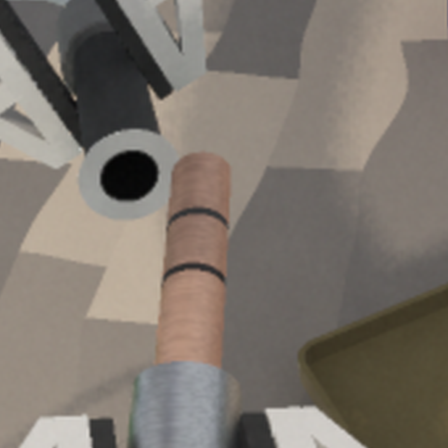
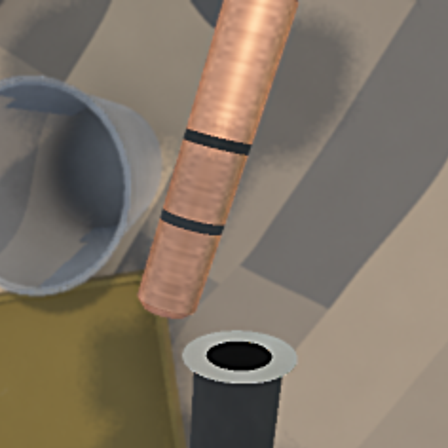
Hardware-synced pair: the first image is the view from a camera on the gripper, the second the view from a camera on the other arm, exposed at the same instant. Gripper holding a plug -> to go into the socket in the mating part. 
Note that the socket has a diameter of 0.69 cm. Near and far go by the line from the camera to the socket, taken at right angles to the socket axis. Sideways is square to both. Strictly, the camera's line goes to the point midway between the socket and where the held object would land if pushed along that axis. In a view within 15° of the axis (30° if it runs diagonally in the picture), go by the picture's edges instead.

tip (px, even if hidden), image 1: [201, 167]
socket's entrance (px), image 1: [129, 176]
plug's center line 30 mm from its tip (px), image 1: [185, 392]
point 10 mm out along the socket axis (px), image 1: [138, 221]
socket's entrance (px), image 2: [238, 355]
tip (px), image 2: [164, 311]
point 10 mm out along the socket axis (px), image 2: [246, 266]
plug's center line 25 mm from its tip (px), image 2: [246, 47]
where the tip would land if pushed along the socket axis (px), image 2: [163, 355]
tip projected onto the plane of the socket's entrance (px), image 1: [194, 144]

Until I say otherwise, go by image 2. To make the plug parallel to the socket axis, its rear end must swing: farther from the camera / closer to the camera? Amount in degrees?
closer, 10 deg

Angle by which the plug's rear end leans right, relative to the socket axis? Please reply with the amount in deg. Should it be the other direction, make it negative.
15

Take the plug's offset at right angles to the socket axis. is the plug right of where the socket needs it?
no

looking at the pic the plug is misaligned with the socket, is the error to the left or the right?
to the left

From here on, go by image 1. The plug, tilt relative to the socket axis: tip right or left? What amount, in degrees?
right, 14 deg

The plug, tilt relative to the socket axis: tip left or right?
right
